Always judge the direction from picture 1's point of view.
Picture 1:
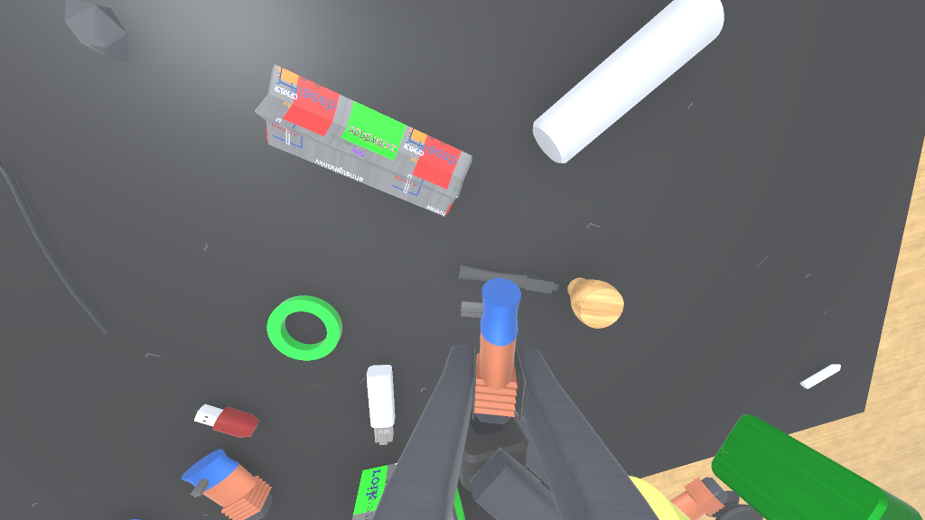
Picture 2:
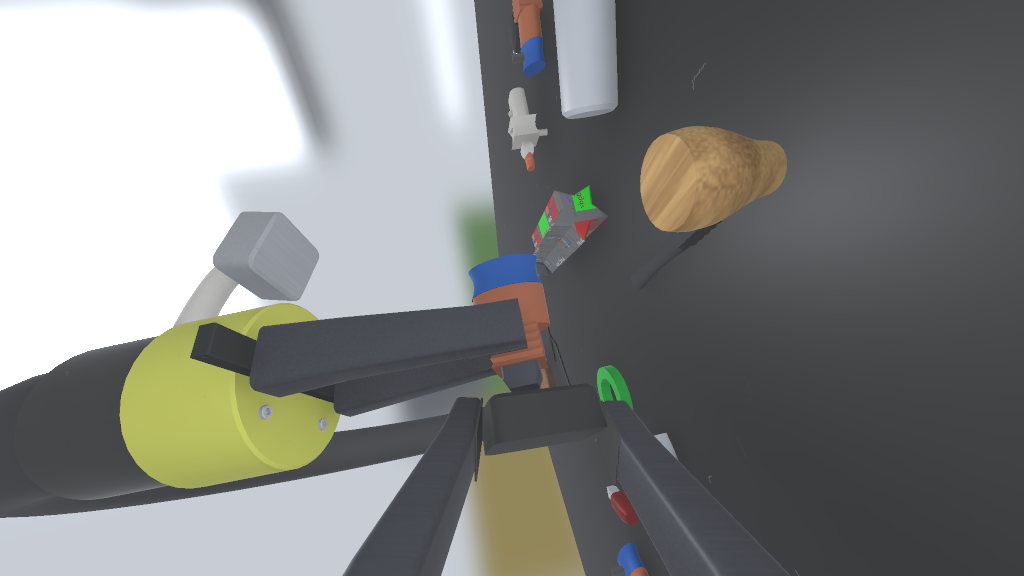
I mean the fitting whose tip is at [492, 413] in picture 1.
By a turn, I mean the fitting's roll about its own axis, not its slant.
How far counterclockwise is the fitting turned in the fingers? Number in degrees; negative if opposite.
-4
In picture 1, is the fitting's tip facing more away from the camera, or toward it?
away
